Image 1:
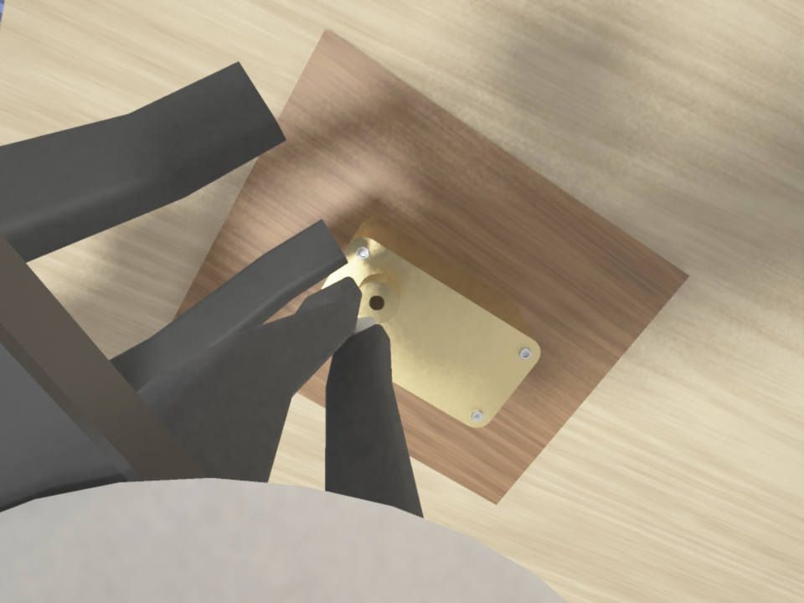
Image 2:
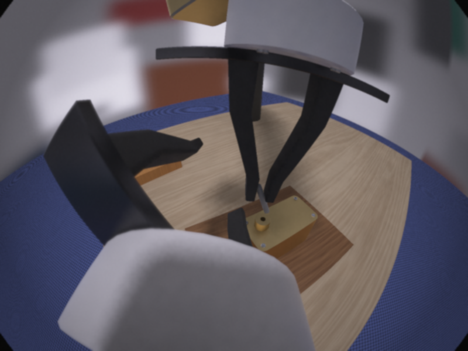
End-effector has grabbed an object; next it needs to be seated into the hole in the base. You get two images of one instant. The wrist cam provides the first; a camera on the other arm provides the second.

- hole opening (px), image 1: (376, 303)
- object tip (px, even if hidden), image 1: (369, 324)
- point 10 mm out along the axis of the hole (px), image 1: (374, 313)
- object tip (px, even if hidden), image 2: (266, 211)
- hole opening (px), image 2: (262, 219)
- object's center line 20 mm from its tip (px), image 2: (261, 195)
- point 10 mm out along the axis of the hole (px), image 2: (264, 212)
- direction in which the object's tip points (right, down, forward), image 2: [0.33, 0.75, 0.58]
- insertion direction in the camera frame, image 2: [-0.01, 0.79, 0.61]
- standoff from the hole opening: 13.1 mm
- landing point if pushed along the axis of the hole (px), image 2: (264, 221)
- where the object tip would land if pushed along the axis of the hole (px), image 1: (372, 309)

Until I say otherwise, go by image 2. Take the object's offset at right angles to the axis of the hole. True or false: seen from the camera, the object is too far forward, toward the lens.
True

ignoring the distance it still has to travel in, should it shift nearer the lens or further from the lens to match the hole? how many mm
further from the lens, 1.7 mm

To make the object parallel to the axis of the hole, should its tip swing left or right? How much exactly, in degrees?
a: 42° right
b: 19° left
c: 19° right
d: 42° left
b

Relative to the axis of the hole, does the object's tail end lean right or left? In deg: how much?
19° left

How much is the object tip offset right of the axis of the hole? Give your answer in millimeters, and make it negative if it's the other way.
2.0

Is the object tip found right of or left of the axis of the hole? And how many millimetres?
2.0 mm right

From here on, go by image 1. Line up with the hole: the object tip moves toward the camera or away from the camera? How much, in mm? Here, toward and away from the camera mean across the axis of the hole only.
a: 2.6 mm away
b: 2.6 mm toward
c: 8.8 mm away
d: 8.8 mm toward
b

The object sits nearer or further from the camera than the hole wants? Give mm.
Further, 2.6 mm.
